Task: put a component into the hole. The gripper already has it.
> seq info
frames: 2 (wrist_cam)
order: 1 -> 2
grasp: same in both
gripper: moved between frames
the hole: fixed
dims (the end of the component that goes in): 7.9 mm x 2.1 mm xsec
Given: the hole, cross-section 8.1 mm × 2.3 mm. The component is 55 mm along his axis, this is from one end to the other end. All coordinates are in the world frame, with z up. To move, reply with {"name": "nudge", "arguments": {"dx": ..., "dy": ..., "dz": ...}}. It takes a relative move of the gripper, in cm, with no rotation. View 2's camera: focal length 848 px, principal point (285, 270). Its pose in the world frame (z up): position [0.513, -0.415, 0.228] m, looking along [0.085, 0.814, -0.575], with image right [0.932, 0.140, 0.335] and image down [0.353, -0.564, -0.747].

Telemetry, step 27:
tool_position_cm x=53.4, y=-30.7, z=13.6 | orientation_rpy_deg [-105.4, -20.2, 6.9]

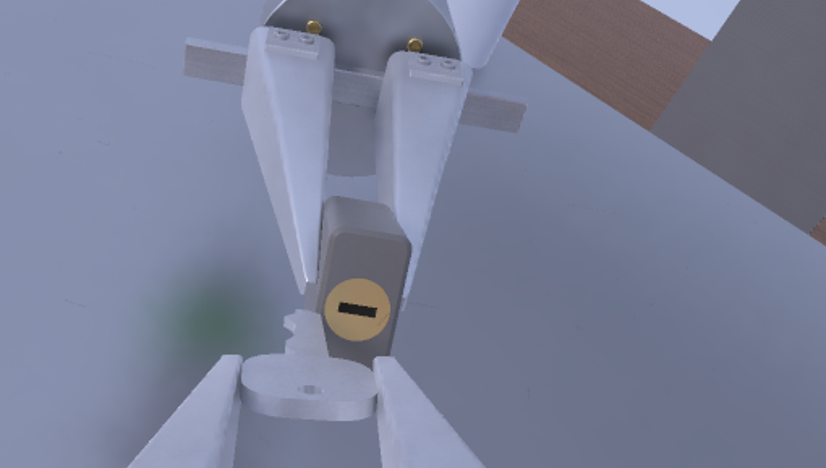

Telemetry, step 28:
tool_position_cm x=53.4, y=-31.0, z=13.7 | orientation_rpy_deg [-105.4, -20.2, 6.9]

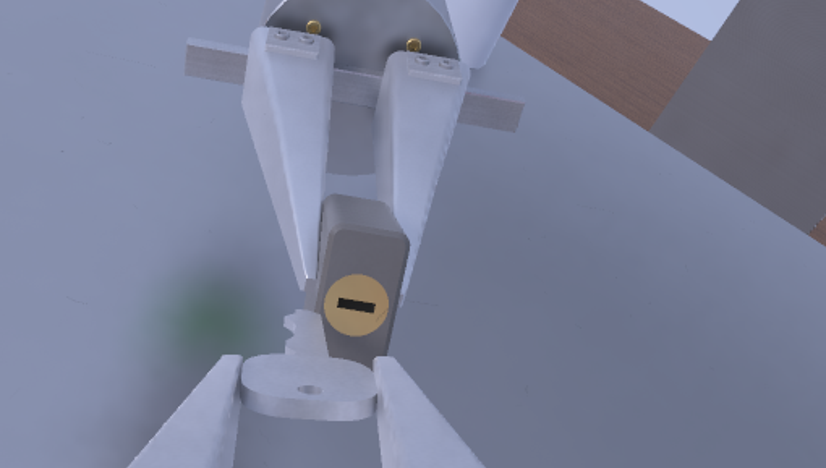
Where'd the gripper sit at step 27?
x=53.4, y=-30.7, z=13.6
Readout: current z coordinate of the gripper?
13.7
